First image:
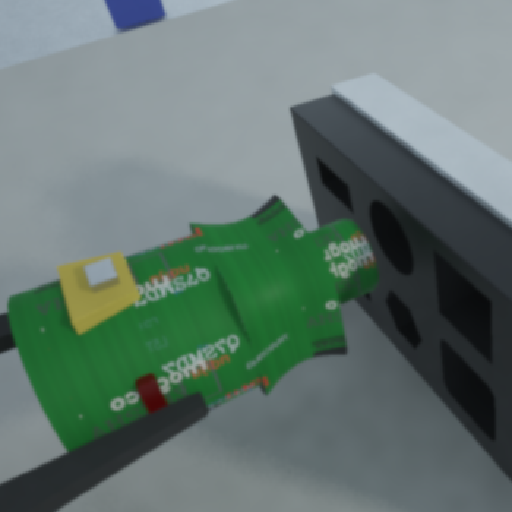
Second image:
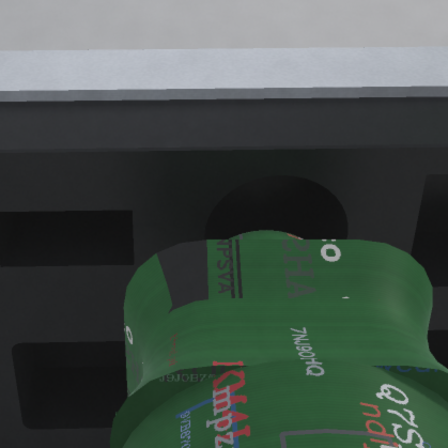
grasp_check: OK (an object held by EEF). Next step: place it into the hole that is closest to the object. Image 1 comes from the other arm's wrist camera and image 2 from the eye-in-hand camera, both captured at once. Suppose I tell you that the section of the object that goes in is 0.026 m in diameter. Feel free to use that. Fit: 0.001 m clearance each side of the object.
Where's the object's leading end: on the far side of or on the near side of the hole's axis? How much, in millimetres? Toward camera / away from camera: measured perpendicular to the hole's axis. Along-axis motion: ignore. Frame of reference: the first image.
far side, 5.2 mm

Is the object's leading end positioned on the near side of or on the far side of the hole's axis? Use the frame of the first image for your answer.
far side

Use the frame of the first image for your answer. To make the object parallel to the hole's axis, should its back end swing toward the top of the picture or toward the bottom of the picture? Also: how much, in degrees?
down, 3°

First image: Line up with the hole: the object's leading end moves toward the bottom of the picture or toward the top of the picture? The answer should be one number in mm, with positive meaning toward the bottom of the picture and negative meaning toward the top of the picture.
-0.3
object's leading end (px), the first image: (360, 253)
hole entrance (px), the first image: (390, 238)
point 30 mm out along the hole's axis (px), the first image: (306, 278)
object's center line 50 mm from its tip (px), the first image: (203, 319)
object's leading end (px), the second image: (262, 285)
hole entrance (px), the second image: (276, 235)
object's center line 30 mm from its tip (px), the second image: (283, 416)
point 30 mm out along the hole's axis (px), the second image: (302, 353)
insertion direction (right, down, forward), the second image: [-0.03, -0.49, 0.87]
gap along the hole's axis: 9.9 mm
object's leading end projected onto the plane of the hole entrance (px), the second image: (256, 251)
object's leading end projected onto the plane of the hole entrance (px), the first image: (386, 241)
